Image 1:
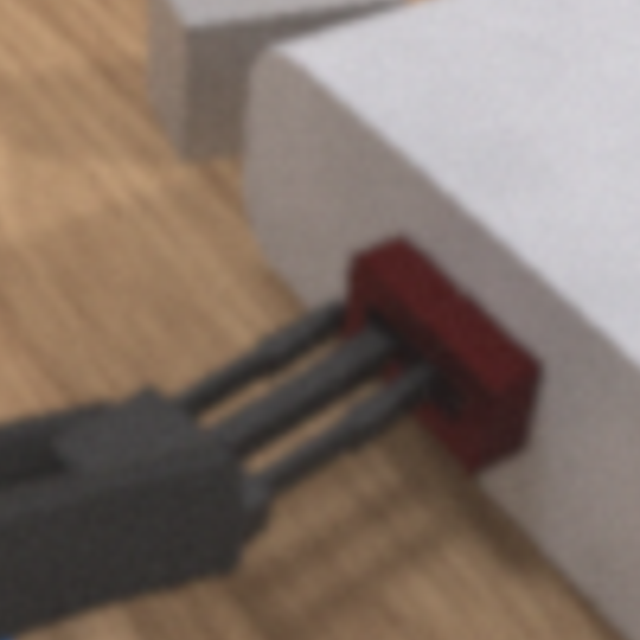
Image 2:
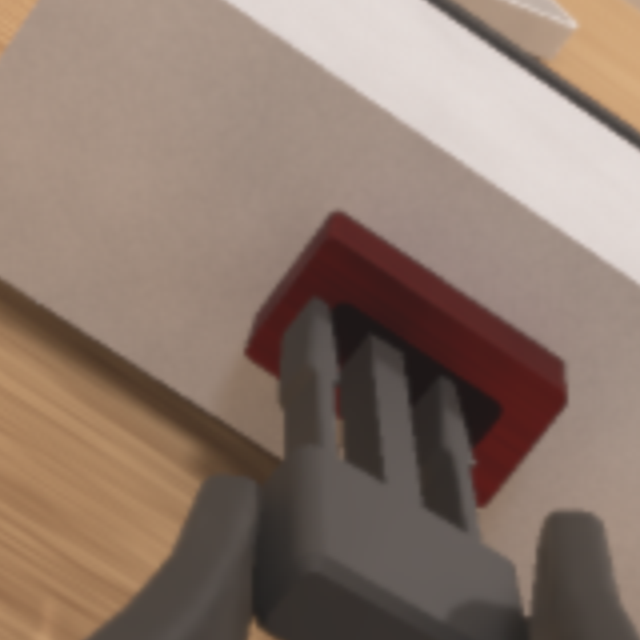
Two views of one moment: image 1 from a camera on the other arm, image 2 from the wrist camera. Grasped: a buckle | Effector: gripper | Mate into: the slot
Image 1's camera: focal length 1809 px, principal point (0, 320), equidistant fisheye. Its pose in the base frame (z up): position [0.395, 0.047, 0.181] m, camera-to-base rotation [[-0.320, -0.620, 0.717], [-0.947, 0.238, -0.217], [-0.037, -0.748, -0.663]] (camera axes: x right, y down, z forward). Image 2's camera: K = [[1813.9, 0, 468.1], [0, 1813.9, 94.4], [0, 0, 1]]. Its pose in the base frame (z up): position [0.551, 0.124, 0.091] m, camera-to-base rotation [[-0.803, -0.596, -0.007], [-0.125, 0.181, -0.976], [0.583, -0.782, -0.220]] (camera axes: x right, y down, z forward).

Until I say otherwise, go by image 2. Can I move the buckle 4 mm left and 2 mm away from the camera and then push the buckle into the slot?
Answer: Not yet. That move goes the wrong way. Swing the buckle's tail end 6.9 degrees left and 5.7 degrees towards the camera, pivoting on its tip. Move the buckle 4 mm right and 2 mm away from the camera. Then guide it straight in.
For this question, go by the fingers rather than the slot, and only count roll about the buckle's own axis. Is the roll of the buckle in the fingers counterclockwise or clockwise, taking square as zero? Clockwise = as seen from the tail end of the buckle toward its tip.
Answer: clockwise
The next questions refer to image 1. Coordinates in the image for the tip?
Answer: (381, 348)
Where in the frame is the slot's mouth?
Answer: (411, 363)
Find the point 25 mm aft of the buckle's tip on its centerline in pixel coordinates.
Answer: (237, 438)
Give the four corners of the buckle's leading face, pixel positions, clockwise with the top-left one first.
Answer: (336, 296), (433, 372), (427, 402), (332, 326)
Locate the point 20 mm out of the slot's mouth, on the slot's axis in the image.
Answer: (282, 418)
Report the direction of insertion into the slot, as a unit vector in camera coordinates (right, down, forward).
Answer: [0.89, -0.33, 0.32]
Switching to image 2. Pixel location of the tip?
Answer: (369, 360)
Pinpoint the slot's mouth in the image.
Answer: (407, 376)
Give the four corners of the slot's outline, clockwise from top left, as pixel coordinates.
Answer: (341, 296), (508, 407), (471, 454), (305, 344)
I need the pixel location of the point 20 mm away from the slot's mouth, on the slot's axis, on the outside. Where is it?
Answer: (398, 467)
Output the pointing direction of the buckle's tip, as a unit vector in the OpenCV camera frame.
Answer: [-0.10, -0.37, 0.92]
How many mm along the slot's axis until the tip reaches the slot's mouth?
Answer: 2 mm
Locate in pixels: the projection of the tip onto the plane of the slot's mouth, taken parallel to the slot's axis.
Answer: (370, 354)
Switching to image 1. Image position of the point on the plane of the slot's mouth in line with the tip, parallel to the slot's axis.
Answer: (391, 344)
